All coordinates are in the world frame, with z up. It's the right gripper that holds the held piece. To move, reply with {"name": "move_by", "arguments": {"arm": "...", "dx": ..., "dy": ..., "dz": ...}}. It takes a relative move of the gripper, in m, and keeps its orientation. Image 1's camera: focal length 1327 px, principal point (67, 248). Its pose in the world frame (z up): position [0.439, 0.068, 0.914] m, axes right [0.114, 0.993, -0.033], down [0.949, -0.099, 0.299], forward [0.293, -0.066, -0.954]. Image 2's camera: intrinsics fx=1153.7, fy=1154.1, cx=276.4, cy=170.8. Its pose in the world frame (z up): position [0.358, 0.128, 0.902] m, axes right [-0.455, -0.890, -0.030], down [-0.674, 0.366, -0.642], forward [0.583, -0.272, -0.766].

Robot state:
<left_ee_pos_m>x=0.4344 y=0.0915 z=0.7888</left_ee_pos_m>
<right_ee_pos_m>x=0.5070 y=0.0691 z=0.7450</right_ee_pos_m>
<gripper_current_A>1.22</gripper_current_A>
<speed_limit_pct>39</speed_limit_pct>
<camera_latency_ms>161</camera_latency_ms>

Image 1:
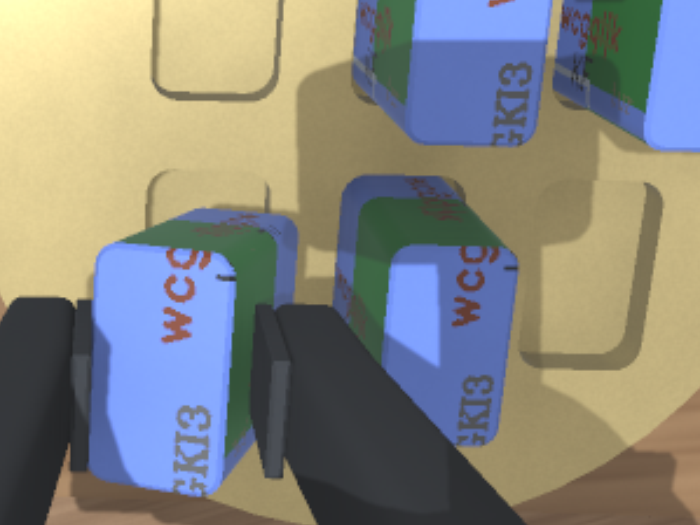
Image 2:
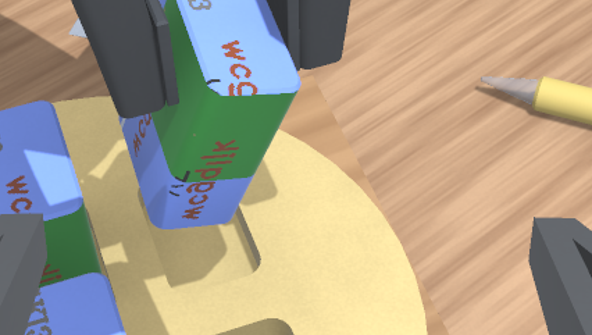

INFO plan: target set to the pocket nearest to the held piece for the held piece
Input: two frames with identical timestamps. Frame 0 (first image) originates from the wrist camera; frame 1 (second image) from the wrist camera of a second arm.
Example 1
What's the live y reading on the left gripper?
0.0915 m

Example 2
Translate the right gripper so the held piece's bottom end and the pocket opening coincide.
{"name": "move_by", "arguments": {"arm": "right", "dx": -0.0002, "dy": -0.0034, "dz": -0.0227}}

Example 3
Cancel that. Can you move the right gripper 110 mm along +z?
{"name": "move_by", "arguments": {"arm": "right", "dx": 0.0000, "dy": 0.0000, "dz": 0.1100}}
